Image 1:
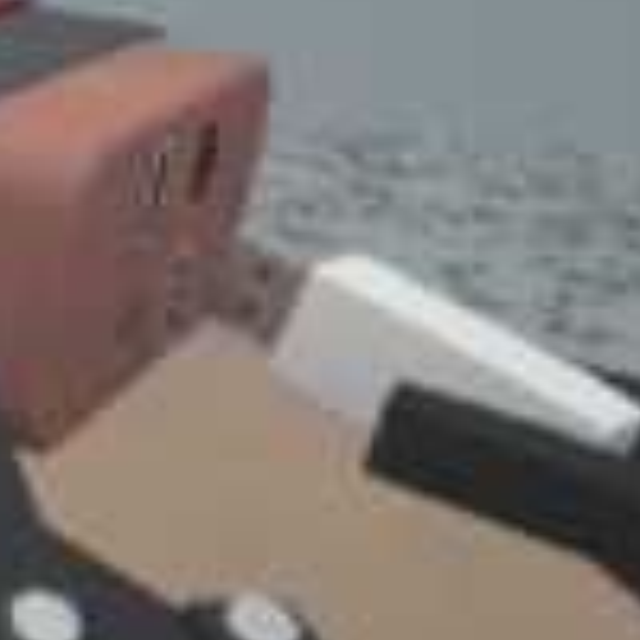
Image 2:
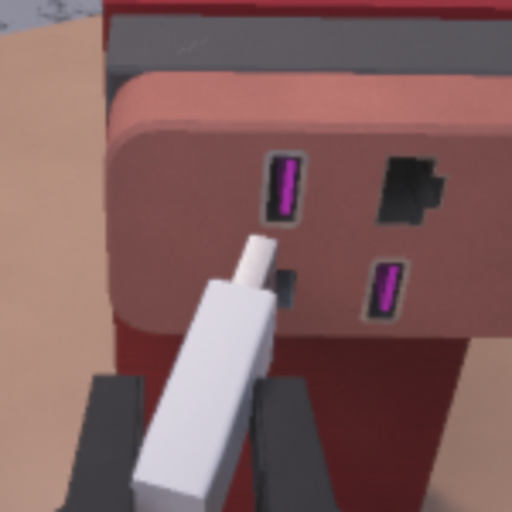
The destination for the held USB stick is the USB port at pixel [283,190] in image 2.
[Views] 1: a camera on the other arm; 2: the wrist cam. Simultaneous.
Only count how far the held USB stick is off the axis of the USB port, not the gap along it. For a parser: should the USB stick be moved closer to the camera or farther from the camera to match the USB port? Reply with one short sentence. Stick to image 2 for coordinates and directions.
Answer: It should be moved closer to the camera.

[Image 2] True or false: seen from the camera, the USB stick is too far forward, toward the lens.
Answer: False

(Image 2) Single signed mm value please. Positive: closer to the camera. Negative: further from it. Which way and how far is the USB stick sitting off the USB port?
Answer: -5.5

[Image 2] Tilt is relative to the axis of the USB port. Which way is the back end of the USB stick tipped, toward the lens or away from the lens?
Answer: Away from the lens

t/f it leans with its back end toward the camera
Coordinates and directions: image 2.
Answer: false

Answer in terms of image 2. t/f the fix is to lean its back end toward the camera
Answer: true

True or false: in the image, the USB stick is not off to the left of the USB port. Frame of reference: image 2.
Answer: False

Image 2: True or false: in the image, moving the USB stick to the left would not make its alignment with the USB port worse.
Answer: False

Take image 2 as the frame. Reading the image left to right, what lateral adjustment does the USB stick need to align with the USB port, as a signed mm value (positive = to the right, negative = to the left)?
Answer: +4.7 mm

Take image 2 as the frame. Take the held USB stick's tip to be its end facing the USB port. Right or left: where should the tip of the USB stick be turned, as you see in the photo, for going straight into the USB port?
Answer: left

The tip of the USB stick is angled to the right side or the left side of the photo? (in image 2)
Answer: It is angled to the right side.
